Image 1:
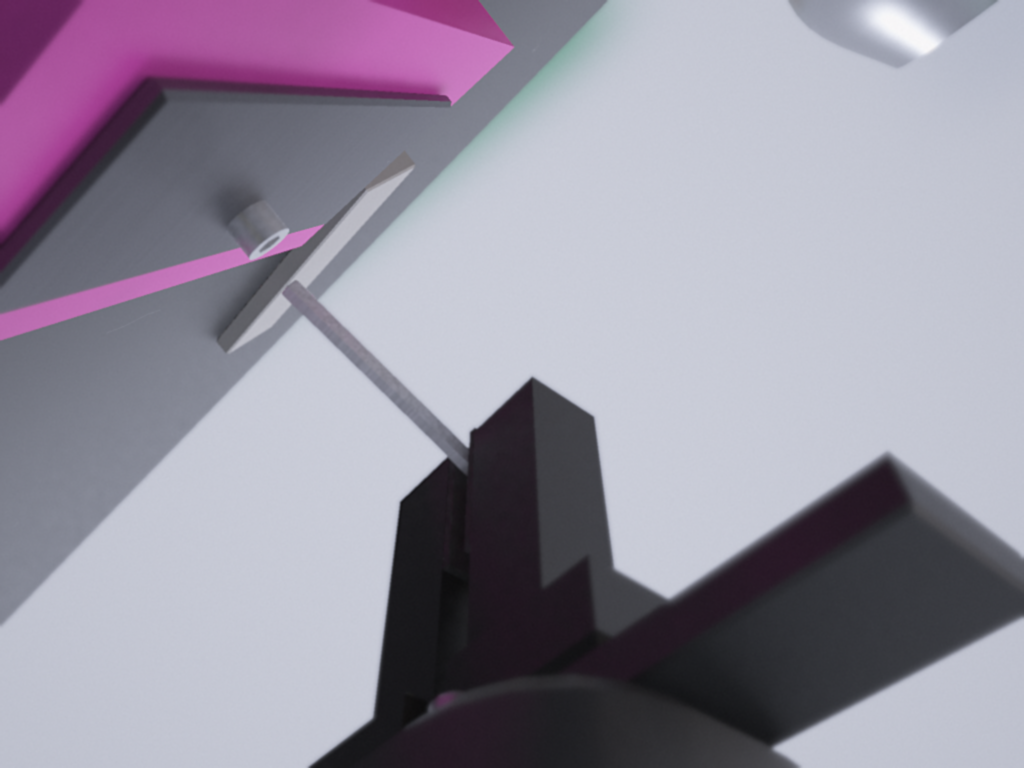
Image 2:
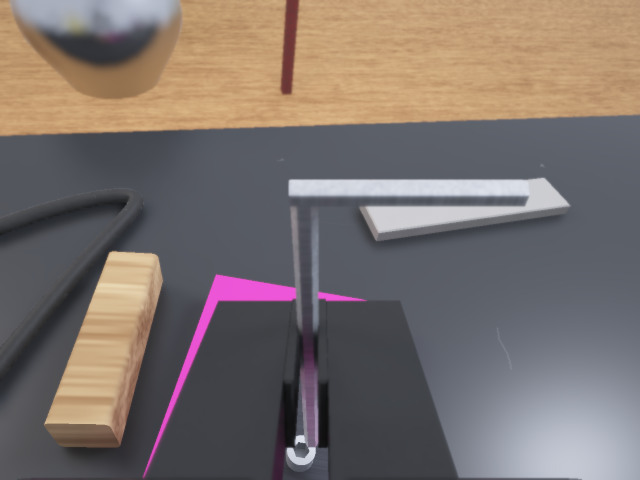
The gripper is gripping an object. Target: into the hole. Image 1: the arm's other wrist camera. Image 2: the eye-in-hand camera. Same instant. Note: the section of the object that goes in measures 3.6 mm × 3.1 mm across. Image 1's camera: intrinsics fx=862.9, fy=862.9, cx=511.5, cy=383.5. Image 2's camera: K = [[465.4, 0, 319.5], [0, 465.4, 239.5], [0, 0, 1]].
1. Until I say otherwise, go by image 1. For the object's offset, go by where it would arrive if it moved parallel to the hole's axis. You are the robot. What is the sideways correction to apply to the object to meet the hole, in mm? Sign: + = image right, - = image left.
+1.8 mm
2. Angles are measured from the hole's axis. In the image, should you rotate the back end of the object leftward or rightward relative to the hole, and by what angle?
Leftward, 6°
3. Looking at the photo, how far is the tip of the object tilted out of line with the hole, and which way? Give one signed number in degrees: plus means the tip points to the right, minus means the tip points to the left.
-6°
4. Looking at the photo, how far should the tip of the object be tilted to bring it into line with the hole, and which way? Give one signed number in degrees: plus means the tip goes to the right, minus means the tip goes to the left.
6°
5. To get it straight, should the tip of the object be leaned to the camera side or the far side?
Lean it 3° to the camera side.
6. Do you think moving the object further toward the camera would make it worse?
No
